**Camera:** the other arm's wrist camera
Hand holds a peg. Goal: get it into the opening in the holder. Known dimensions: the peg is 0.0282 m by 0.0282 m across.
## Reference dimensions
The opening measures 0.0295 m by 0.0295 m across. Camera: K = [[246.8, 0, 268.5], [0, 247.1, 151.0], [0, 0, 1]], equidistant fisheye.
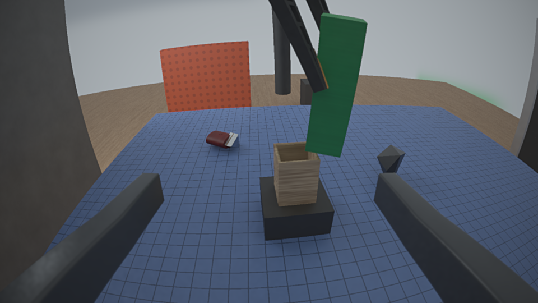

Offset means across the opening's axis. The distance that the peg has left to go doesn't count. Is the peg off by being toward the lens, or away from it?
Toward the lens, 3 mm.

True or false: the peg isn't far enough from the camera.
True

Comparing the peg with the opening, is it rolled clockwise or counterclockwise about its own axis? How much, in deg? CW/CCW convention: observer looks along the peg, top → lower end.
clockwise, 20 deg

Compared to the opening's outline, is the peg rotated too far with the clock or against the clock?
with

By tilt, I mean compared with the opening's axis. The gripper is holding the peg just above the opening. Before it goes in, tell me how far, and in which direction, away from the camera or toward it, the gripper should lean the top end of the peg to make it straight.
8 degrees, away from the camera

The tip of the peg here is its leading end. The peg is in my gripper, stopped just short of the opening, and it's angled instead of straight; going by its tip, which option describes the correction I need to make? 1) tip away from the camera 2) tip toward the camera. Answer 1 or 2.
2

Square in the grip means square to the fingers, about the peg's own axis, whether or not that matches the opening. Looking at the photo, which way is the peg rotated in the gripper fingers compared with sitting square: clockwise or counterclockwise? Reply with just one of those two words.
counterclockwise

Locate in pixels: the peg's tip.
[323, 144]

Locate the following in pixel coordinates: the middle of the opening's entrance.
[295, 151]

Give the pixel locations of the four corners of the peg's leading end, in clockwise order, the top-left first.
[309, 132], [340, 138], [340, 157], [304, 151]

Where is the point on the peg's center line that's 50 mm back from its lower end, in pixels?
[334, 87]

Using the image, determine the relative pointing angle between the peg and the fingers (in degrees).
34 deg

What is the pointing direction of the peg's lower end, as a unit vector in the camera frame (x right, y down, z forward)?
[-0.03, 0.80, 0.60]

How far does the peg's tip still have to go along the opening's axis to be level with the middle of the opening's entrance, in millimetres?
9 mm

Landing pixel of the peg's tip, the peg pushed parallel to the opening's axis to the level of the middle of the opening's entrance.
[322, 154]

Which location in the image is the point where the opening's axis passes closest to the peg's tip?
[296, 141]
